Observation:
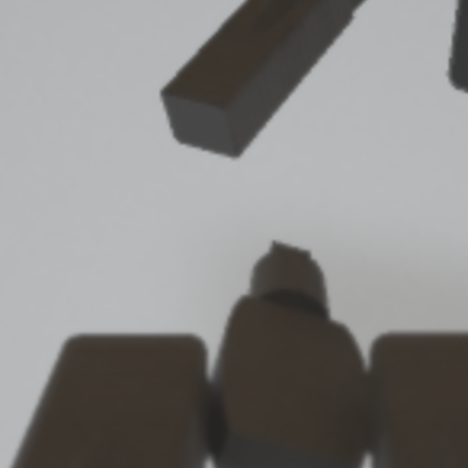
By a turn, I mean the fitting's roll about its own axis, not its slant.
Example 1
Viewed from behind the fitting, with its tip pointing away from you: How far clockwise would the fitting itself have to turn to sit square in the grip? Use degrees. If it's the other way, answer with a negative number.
-18
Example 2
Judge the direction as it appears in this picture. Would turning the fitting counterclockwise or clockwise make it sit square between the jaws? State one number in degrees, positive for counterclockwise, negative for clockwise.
+18
